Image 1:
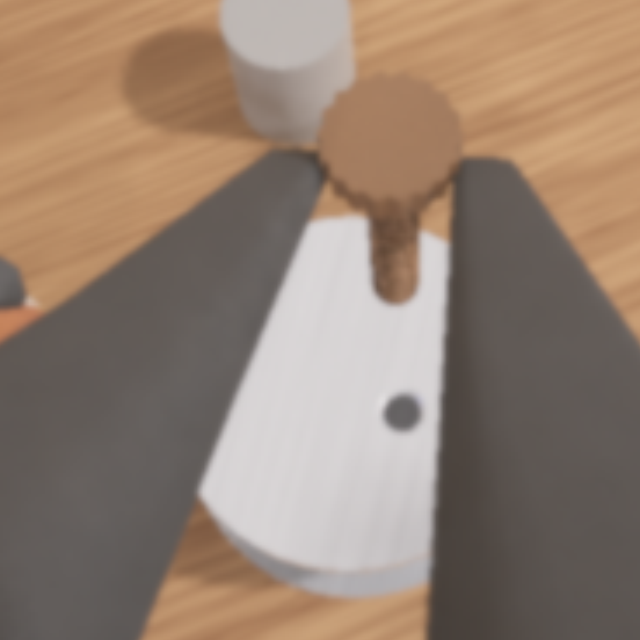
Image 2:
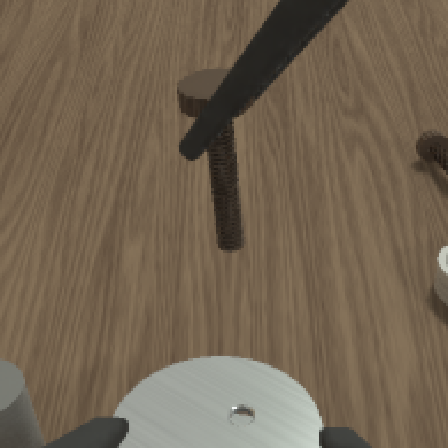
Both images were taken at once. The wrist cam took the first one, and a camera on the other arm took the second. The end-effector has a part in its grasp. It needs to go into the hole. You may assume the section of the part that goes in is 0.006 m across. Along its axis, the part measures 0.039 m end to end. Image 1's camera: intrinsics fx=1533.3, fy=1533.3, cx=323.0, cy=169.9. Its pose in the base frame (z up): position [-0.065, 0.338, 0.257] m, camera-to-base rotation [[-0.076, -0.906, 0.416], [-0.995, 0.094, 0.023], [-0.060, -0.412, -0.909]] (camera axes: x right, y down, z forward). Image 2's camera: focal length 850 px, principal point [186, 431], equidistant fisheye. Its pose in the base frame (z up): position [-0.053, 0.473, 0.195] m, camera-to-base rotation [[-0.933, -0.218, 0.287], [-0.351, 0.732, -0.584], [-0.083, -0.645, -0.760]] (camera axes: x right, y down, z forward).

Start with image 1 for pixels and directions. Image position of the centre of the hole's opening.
[402, 410]
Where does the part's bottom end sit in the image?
[395, 284]
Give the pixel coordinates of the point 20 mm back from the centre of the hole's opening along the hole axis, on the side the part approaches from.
[400, 373]
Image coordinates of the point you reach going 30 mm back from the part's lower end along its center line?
[391, 174]
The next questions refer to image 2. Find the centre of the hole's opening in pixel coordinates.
[241, 415]
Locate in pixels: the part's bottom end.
[231, 244]
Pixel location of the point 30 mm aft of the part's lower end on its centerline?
[218, 123]
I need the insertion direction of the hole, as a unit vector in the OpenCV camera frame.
[0.08, 0.65, 0.76]
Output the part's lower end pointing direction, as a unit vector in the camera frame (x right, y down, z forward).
[0.11, 0.66, 0.75]
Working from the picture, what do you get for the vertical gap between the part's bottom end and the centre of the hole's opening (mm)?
56 mm
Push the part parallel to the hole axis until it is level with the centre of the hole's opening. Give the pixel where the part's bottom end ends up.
[240, 415]
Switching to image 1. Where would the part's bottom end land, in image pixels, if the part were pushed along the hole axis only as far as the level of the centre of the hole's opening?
[402, 409]
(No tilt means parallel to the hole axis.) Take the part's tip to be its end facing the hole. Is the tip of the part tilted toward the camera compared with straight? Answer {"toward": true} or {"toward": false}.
{"toward": true}
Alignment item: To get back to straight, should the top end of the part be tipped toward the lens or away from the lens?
The top end should be tipped 2° toward the lens.
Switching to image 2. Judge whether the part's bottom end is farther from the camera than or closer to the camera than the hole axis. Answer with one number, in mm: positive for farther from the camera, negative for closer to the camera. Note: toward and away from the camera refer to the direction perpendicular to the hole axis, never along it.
0
